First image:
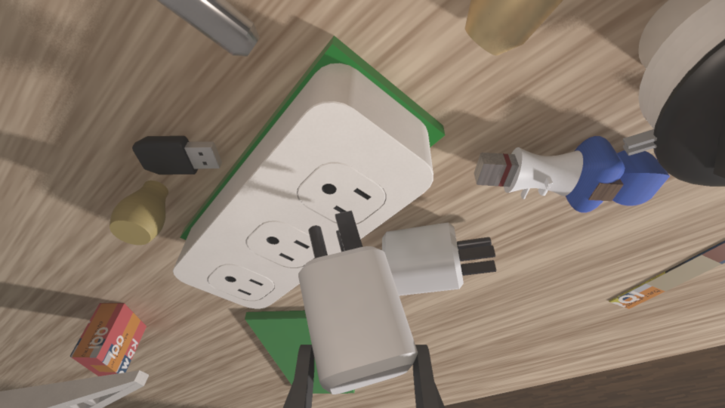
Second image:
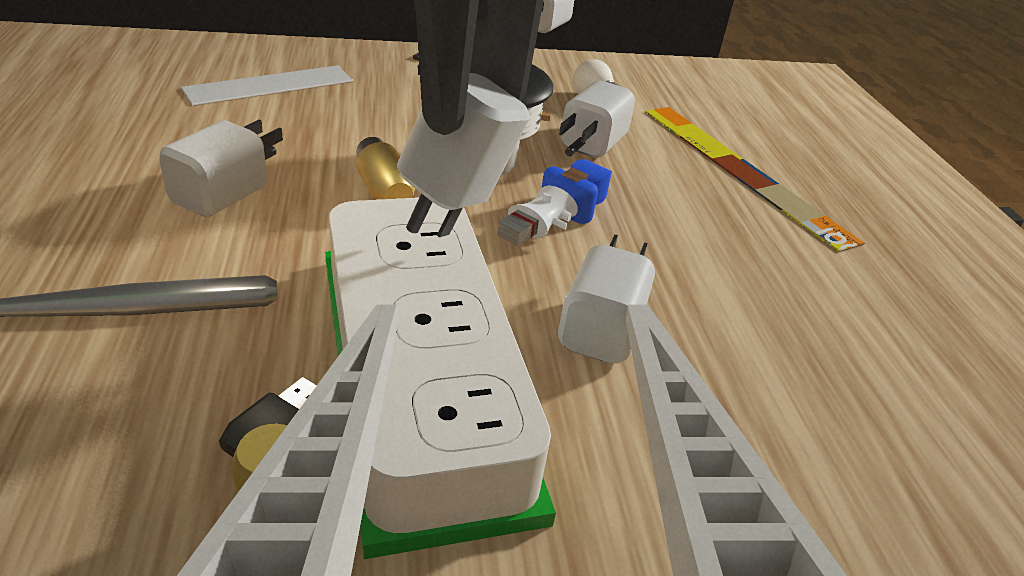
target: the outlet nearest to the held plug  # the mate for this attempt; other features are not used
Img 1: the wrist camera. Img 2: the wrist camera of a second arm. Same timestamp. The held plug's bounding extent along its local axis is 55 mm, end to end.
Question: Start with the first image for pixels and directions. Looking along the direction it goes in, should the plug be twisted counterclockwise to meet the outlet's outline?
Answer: No.

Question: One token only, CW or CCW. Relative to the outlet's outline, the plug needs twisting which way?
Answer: CW

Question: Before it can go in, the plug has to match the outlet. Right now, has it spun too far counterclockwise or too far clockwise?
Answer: counterclockwise

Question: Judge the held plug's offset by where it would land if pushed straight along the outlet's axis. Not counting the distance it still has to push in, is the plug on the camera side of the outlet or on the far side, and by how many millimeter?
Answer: On the far side, 4.1 mm.

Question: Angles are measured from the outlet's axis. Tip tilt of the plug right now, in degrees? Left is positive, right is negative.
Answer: +19°

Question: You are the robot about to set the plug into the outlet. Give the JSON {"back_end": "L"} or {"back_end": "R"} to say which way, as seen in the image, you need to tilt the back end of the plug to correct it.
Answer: {"back_end": "L"}

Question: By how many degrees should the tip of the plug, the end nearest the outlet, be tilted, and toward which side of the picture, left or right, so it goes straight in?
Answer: 19° to the right

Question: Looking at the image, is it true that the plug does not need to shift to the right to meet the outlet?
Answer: No

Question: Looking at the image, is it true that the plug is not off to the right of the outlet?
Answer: Yes

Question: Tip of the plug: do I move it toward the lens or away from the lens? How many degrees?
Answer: Away from the lens, 11°
